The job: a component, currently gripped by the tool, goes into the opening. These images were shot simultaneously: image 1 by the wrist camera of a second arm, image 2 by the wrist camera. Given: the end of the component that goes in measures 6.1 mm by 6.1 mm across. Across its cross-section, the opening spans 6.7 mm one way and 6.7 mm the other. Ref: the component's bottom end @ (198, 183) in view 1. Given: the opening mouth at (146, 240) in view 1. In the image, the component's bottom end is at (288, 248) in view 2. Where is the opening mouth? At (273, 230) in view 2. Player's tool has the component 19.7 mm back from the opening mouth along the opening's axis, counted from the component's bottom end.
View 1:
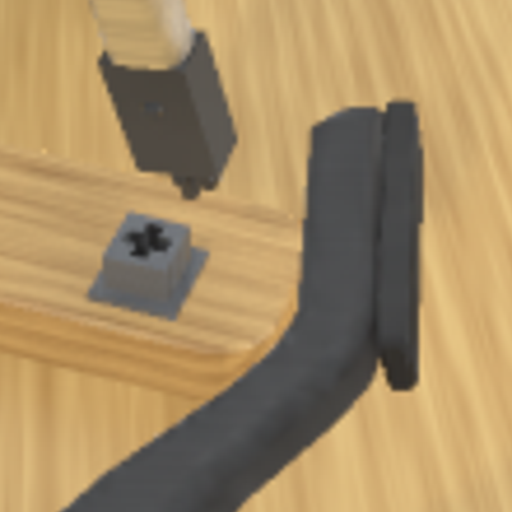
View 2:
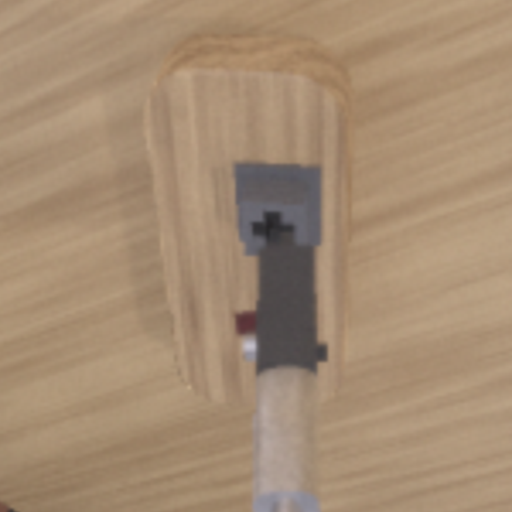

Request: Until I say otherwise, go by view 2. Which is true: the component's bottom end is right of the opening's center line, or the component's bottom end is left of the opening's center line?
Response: right
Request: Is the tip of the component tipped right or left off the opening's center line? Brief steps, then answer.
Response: Tip at (288, 248)
30 mm back along its center line: (287, 422)
If it were straight, that would be at (257, 393)
The difference has a component of 36.8 px right
At about 8.21 px/mm, that's 36.8 / 8.21 = 4.5 mm
Its back end leans asin(4.5 / 30) = 9° that way, so its tip points left
=> left
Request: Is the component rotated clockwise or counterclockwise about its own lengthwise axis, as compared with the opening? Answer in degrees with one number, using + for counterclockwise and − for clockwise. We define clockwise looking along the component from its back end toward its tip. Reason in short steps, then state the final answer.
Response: Across its tip, its midline runs from (266, 248) to (310, 248)
Matched to the opening, that would run from (266, 248) to (310, 248)
So it's rolled about 0°
=> 0
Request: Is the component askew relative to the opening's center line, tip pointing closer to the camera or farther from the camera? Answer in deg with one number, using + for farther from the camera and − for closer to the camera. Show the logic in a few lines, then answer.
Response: Tip at (288, 248)
30 mm back along its center line: (287, 422)
If it were straight, that would be at (257, 393)
The difference has a component of 24.2 px farther from the camera
At about 6.03 px/mm, that's 24.2 / 6.03 = 4.0 mm
Its back end leans asin(4.0 / 30) = 8° that way, so its tip points closer to the camera
=> -8
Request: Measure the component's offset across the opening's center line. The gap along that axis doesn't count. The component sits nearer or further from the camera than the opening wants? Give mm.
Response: Nearer, 11.4 mm.
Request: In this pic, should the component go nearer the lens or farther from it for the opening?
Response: Farther
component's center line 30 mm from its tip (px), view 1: (142, 20)
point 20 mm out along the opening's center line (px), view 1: (139, 140)
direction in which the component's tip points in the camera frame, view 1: [0.08, 0.71, 0.70]
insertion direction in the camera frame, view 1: [-0.10, 0.76, 0.64]
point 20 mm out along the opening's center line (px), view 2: (254, 309)
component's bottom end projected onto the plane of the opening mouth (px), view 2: (305, 171)
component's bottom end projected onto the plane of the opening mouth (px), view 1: (201, 282)
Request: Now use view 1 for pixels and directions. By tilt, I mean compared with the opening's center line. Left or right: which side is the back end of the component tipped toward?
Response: Left
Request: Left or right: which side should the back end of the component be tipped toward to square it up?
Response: Right
